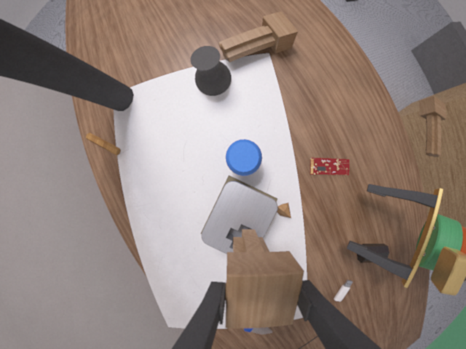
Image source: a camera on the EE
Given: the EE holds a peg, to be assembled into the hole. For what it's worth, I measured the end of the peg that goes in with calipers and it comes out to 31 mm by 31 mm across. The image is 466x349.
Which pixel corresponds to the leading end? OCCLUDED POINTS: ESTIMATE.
(247, 242)

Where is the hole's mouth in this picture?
(240, 238)

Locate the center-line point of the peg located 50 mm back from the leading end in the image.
(253, 264)

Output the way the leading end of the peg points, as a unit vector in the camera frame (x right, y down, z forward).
[0.00, -0.01, 1.00]

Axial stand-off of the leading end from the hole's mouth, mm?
Unclear at this size: about 6 to 29 mm. A closer look would settle it.

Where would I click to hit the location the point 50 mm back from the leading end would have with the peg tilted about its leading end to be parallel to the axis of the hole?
(251, 260)

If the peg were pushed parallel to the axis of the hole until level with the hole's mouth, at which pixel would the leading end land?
(247, 239)

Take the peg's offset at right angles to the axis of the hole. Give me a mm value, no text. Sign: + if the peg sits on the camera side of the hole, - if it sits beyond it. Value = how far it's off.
-1.9

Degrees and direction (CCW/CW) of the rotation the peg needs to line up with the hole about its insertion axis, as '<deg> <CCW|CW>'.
24 CW

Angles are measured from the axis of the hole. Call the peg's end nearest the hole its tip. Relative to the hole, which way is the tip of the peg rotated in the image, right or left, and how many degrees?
Left, 2 degrees

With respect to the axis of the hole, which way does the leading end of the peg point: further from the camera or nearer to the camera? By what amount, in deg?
nearer, 4°

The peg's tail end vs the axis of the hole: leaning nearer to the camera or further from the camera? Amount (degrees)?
further, 4°
